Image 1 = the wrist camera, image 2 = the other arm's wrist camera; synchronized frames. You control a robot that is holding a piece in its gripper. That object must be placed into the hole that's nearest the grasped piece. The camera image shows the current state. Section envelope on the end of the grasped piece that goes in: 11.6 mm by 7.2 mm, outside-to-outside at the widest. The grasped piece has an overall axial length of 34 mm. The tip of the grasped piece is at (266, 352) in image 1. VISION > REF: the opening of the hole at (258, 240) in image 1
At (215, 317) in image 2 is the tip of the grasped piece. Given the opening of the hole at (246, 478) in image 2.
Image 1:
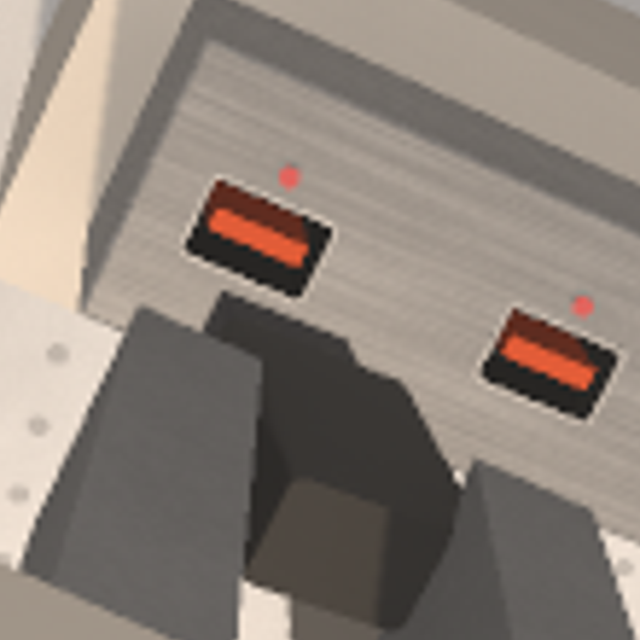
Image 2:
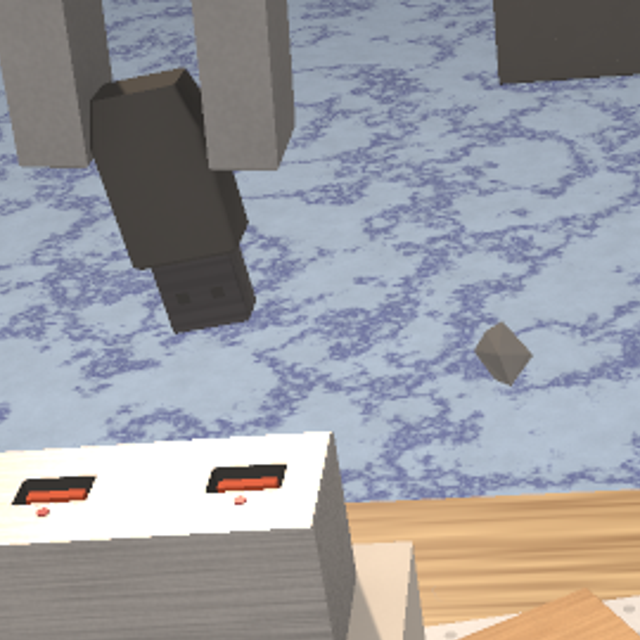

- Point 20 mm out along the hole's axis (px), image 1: (270, 308)
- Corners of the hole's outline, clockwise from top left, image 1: (216, 176), (335, 229), (299, 301), (181, 250)
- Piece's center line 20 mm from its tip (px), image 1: (310, 461)
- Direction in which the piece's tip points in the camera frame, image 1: [-0.20, -0.28, 0.94]
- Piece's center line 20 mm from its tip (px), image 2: (172, 187)
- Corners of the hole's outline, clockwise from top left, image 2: (212, 467), (288, 463), (281, 489), (204, 494)
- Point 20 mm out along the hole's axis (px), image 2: (222, 364)
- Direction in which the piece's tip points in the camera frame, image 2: [0.20, 0.81, 0.55]
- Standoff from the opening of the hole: 26.8 mm
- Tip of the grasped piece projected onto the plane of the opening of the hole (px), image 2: (247, 473)
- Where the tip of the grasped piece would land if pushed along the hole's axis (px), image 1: (251, 254)
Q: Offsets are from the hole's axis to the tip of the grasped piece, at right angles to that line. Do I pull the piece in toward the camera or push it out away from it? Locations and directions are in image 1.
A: Pull it in toward the camera, 1.3 mm.
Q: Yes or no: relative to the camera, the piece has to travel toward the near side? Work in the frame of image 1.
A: Yes
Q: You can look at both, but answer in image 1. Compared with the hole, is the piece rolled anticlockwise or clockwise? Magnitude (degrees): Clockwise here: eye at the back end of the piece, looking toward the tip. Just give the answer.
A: 0 deg
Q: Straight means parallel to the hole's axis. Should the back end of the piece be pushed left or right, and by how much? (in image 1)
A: Left, 5°
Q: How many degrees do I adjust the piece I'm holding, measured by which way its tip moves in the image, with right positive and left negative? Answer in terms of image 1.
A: 5°
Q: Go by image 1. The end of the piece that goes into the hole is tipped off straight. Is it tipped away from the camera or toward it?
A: toward
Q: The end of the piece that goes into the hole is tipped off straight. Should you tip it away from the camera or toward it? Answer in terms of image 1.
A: away
